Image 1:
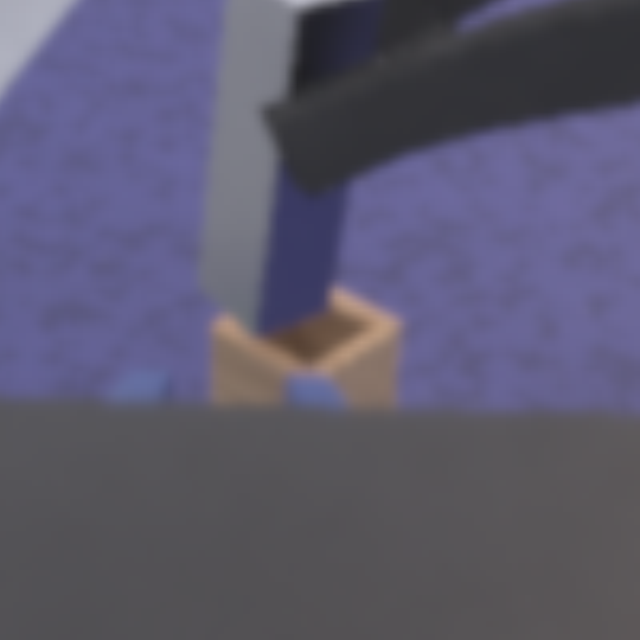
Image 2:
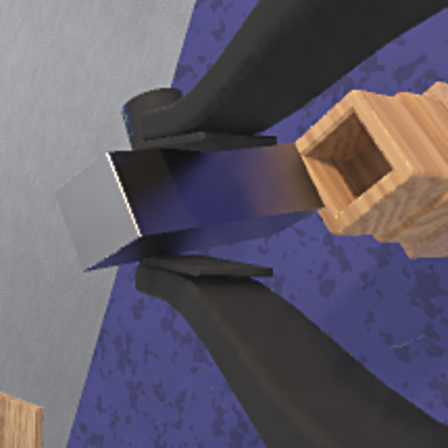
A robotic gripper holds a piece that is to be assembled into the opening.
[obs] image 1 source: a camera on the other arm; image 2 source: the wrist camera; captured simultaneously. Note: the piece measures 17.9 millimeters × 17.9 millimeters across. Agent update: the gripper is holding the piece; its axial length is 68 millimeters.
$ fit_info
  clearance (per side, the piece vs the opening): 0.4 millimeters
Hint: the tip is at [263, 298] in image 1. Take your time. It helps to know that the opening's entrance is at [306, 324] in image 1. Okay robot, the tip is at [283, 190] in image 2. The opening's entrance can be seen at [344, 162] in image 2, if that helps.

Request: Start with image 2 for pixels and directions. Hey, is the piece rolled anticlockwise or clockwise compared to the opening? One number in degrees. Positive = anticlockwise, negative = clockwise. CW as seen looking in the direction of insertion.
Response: -10
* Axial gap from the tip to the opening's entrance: 12.0 mm
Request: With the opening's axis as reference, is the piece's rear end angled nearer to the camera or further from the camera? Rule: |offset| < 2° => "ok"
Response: Nearer
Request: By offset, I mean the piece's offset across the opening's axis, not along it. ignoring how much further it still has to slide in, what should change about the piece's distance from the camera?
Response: make it closer
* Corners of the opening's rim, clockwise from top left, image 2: [301, 156], [351, 111], [390, 169], [336, 213]
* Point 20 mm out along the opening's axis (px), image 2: [297, 157]
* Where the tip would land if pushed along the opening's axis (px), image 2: [310, 191]
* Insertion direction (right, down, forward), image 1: [-0.04, 0.82, 0.56]
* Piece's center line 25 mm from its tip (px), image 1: [278, 188]
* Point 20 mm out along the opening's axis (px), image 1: [308, 237]
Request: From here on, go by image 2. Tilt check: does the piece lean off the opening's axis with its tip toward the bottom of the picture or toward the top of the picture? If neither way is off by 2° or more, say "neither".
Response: Up
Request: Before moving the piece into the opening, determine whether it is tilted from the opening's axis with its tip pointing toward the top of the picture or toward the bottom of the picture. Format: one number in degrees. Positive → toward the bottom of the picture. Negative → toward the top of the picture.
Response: -5
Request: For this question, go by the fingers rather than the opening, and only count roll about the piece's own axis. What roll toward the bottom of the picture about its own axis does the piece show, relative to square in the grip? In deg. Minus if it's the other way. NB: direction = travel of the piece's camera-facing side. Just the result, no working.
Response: -27
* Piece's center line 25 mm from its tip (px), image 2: [224, 197]
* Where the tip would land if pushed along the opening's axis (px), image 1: [263, 351]
